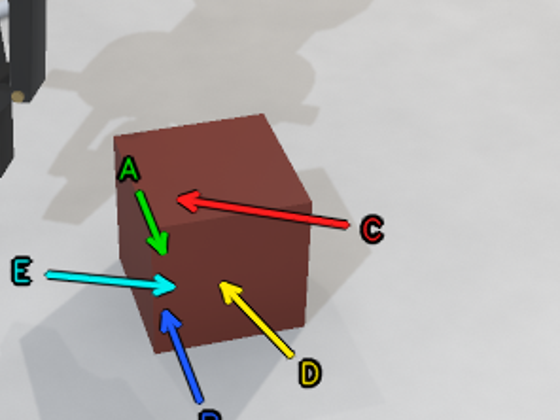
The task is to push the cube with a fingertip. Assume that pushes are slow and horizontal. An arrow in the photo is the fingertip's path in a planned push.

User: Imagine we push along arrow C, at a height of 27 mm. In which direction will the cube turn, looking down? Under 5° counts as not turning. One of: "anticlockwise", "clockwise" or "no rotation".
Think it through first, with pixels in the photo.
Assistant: The push goes from [345, 225] to [180, 199].
In the photo, it goes mostly left.
The center of mass is at [209, 232]. Projected to the push's height, it's at [209, 240].
The push's line passes above the center of mass.
Pushing left, above the center of mass, turns it counterclockwise.
Answer: anticlockwise
